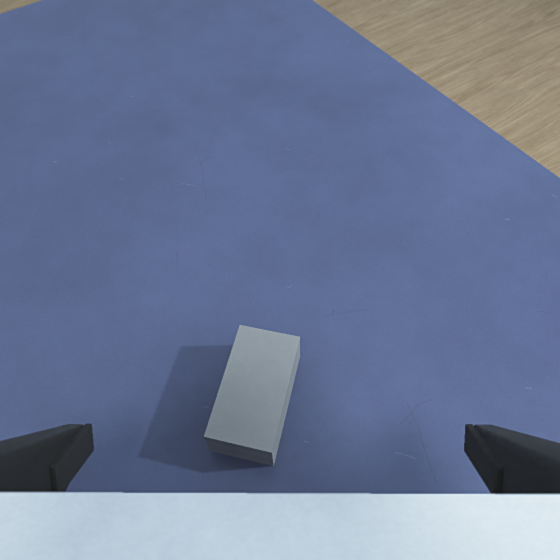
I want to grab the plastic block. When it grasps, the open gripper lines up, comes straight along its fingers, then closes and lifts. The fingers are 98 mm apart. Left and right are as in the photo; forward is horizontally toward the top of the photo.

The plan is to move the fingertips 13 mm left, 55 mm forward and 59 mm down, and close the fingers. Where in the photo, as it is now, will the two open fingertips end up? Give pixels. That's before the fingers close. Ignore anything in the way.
(135, 351) and (369, 350)

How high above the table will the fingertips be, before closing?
9 mm

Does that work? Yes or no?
Yes

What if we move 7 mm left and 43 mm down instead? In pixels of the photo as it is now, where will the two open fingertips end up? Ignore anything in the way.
(113, 477) and (407, 478)

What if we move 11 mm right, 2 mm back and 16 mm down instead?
(149, 459) and (490, 460)

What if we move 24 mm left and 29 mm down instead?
(46, 466) and (360, 466)

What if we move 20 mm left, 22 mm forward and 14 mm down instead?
(58, 381) and (371, 381)

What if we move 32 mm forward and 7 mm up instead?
(108, 319) and (448, 318)

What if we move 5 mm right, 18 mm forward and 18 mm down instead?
(139, 396) and (453, 396)
